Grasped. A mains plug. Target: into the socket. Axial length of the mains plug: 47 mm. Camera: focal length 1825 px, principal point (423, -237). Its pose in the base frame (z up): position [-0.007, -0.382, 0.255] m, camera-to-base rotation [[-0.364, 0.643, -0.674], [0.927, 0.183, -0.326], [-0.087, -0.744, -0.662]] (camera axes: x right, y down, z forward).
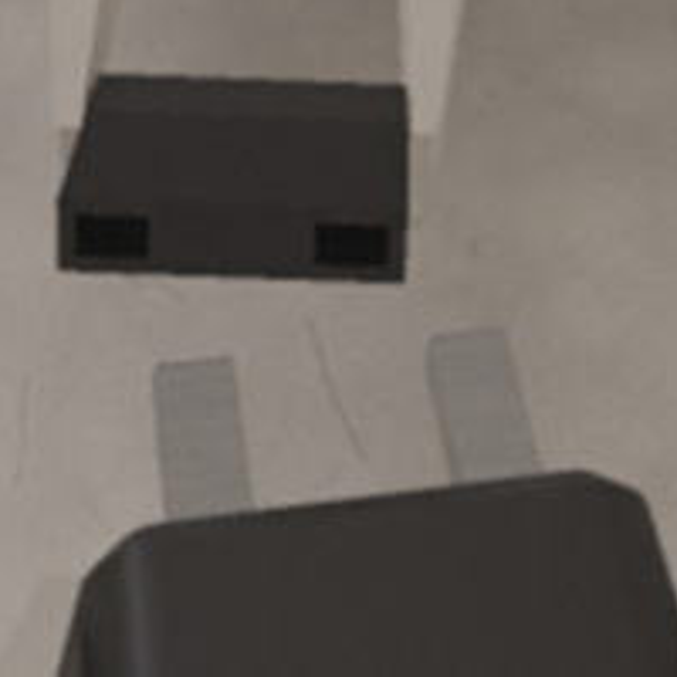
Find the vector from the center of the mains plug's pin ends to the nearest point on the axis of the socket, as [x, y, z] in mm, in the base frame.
[4.9, -8.8, -1.9]
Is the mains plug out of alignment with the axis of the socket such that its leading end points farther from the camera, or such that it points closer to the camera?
Closer
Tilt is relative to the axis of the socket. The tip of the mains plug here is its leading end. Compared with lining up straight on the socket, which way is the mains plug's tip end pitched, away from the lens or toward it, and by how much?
Toward the lens, 20.1°
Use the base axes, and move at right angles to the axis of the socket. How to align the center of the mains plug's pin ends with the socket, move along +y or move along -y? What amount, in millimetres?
-y, 9 mm
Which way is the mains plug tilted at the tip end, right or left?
Left
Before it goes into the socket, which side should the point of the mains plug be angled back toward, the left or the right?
It should be angled back toward the right.
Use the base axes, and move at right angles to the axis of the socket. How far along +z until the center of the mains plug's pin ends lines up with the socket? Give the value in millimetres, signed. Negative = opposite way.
-2
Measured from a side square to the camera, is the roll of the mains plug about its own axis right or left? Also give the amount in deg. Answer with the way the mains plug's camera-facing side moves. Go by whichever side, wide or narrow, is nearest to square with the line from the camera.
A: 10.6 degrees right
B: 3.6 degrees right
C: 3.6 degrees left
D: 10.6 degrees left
A
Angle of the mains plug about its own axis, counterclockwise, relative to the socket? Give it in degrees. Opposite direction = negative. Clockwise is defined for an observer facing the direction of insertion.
-1.3
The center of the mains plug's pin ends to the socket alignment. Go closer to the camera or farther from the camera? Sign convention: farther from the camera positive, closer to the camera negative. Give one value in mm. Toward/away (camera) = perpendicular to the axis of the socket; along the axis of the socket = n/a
4
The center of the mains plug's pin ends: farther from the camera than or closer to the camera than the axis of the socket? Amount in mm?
Closer, 4 mm
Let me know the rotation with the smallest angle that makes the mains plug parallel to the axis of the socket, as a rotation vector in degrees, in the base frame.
[12, -19, -8]
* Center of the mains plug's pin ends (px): (330, 356)
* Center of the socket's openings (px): (232, 241)
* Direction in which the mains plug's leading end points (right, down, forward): [-0.20, -0.62, 0.76]
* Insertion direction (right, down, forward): [-0.01, -0.31, 0.95]
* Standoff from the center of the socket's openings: 22 mm
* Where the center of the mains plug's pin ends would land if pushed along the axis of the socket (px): (338, 211)
